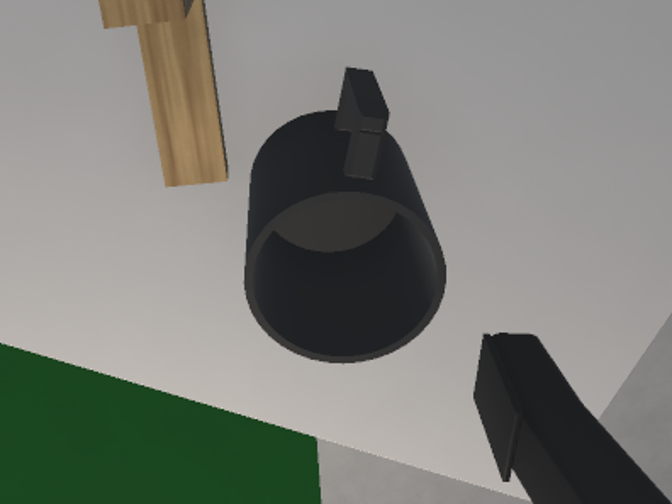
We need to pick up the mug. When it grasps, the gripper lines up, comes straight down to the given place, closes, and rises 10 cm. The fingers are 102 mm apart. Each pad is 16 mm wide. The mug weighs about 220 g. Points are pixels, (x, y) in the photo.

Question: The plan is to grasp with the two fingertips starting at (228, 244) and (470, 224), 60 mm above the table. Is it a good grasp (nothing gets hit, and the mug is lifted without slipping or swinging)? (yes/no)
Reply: yes
